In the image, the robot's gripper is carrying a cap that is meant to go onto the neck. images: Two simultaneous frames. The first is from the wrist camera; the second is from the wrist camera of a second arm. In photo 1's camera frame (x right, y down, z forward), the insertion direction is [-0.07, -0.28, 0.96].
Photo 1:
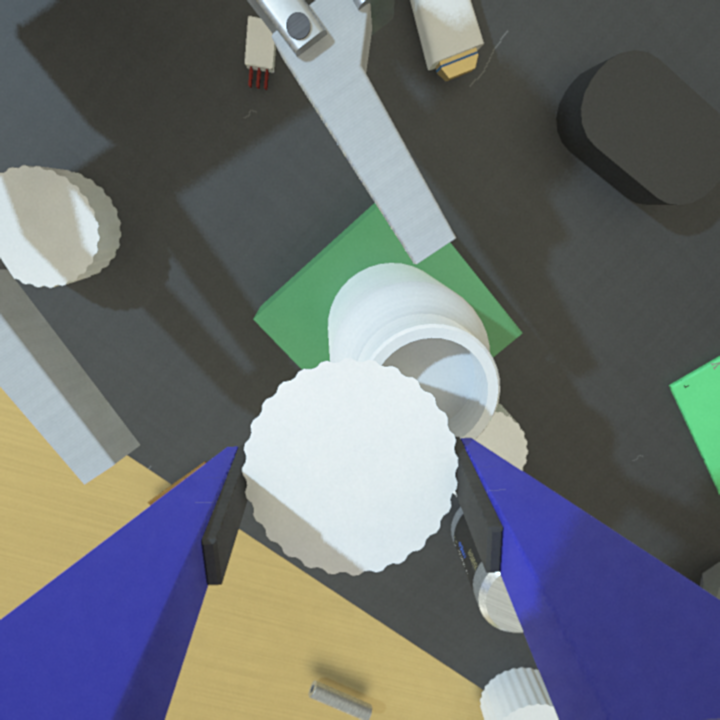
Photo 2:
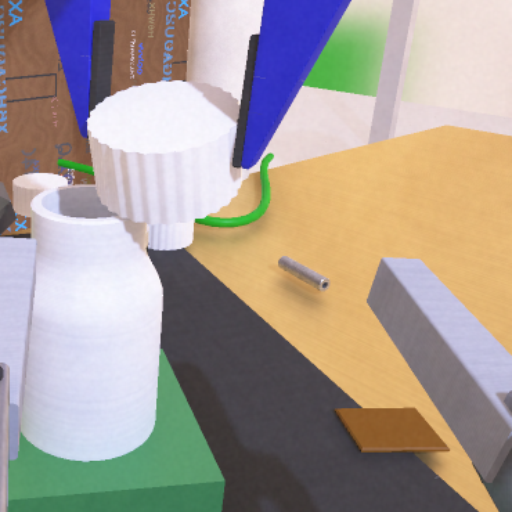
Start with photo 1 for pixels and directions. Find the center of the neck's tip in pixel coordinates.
x=430, y=395
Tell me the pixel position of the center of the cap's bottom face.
x=348, y=450
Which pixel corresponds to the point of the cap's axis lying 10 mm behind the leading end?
x=350, y=457
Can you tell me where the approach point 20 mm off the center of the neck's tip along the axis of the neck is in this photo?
x=451, y=433
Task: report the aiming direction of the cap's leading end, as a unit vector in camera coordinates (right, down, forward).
[-0.05, 0.03, 1.00]
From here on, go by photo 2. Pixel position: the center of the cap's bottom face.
x=167, y=181
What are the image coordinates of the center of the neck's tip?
x=89, y=201
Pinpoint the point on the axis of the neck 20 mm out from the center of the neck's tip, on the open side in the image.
x=90, y=127
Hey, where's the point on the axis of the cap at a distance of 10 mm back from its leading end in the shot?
x=165, y=148
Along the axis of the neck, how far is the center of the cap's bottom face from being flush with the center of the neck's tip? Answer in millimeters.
6.4 mm
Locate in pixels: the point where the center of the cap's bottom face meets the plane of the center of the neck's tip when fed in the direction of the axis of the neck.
x=166, y=204
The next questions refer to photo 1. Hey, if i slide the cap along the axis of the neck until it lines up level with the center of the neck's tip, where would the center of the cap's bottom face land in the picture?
x=347, y=437
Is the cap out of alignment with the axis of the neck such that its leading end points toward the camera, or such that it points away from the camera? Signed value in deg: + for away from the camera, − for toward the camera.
17
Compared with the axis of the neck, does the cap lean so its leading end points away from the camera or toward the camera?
away
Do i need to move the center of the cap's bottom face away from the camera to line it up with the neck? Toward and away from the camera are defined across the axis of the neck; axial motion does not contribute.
no
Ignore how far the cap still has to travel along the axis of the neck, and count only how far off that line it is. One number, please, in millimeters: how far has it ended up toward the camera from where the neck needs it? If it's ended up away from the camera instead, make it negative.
-3.6 mm
